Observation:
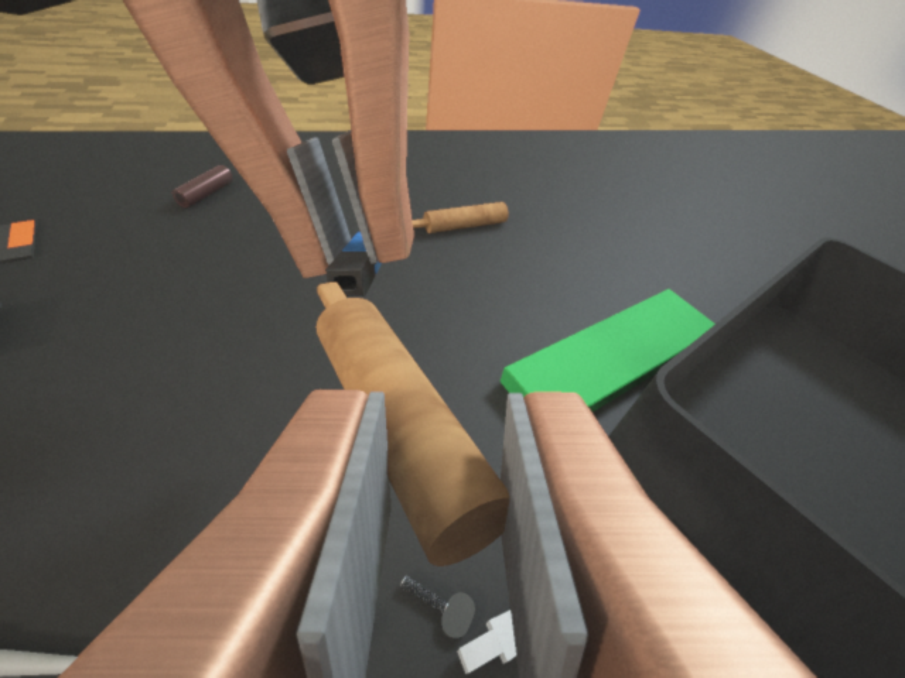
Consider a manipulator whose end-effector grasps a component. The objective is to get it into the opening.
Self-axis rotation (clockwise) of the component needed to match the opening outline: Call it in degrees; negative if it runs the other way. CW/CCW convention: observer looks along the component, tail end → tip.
-2

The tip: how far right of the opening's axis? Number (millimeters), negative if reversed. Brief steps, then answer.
Tip at (327, 288), opening at (345, 283)
Gap along the axis ≈ 4.1 mm
Pushed straight in, it lands at (331, 283)
Its miss has a component of 13.4 px left
Scale that way ≈ 4.02 px/mm
Offset = 13.4 / 4.02 = 3.3 mm
Answer: -3.3

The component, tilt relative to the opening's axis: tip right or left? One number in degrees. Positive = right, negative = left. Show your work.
Tip at (327, 288)
50 mm back along its center line: (414, 431)
If it were straight, that would be at (234, 411)
The difference has a component of 159.6 px right
At about 6.75 px/mm, that's 159.6 / 6.75 = 23.6 mm
Its tail end leans asin(23.6 / 50) = 28° that way, so its tip points left
Answer: -28

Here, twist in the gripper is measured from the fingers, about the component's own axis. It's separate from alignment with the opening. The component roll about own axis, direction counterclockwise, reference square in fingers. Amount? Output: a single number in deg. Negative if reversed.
-3

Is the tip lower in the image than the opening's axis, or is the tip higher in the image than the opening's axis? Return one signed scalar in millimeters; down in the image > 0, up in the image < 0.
-0.1

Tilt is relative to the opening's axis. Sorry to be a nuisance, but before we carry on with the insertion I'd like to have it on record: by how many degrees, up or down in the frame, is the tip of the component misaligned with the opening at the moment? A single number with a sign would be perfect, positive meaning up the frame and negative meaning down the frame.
+10°

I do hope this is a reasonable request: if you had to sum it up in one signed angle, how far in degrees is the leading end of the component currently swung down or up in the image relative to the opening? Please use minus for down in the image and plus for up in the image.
+10°

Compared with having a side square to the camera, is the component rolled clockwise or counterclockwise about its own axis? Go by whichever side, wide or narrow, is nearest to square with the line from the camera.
clockwise
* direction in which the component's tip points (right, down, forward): [-0.48, -0.54, 0.69]
